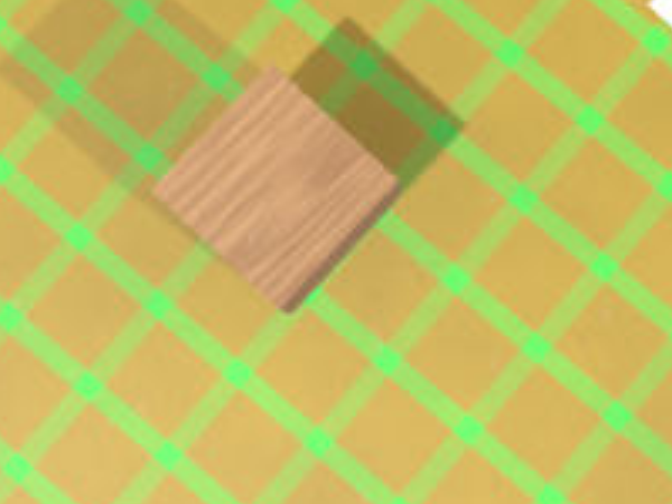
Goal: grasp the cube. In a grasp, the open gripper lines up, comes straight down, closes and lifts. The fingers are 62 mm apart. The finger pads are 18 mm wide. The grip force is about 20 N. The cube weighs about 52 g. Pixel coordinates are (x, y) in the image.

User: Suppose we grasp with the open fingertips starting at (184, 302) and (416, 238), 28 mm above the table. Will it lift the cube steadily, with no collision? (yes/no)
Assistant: no
